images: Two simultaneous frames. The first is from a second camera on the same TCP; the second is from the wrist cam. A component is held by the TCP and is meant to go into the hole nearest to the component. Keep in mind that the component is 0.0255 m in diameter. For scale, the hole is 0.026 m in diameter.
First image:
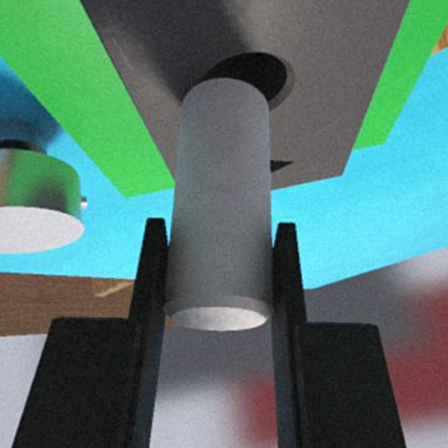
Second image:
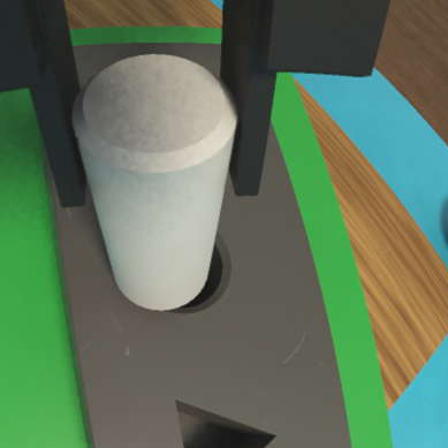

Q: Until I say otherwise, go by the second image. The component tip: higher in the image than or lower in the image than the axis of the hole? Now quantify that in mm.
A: 3.2 mm lower
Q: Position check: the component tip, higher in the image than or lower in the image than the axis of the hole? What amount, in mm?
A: 3.2 mm lower
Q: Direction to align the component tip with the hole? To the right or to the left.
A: right
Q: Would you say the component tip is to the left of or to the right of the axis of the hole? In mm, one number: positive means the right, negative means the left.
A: -6.3
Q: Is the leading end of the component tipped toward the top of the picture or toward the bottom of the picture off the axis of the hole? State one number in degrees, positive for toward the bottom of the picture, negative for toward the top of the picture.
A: 6
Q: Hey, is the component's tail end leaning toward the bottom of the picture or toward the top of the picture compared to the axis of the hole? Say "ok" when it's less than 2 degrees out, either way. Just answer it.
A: up
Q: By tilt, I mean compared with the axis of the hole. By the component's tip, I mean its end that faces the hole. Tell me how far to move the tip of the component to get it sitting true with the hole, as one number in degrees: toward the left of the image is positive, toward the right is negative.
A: 12°
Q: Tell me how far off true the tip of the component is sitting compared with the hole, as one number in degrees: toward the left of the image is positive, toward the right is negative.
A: -12°
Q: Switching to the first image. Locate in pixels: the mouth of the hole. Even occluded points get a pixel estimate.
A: (245, 90)
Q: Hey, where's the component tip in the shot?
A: (225, 106)
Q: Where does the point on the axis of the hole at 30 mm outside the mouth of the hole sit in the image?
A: (267, 180)
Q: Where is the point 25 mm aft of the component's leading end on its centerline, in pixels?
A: (223, 176)
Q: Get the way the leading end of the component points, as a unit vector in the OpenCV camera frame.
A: [0.01, -0.89, 0.45]
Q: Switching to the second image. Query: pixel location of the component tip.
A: (160, 267)
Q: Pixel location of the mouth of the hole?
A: (180, 261)
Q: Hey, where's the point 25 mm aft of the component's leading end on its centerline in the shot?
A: (159, 222)
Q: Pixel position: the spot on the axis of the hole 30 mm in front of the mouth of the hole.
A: (213, 219)
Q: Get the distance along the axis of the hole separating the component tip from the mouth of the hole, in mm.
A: 2.7
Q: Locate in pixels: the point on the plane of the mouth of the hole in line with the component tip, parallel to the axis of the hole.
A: (158, 270)
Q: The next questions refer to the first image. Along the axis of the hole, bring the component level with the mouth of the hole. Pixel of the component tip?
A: (224, 99)
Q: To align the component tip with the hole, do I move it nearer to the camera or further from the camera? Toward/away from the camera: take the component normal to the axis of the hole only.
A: nearer
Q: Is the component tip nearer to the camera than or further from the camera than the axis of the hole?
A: further
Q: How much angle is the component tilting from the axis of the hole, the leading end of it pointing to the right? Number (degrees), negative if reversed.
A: 11
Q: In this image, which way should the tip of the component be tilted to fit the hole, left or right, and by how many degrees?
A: Left, 11 degrees
